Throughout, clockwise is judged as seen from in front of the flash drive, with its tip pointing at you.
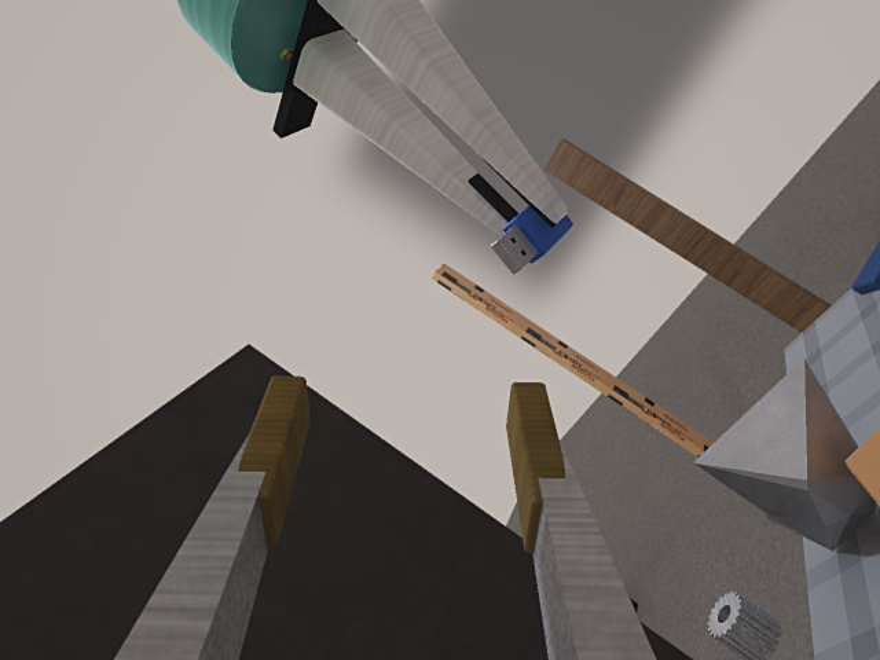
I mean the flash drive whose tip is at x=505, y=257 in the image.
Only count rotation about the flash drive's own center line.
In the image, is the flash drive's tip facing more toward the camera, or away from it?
toward

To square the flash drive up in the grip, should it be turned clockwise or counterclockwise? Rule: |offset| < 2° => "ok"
counterclockwise
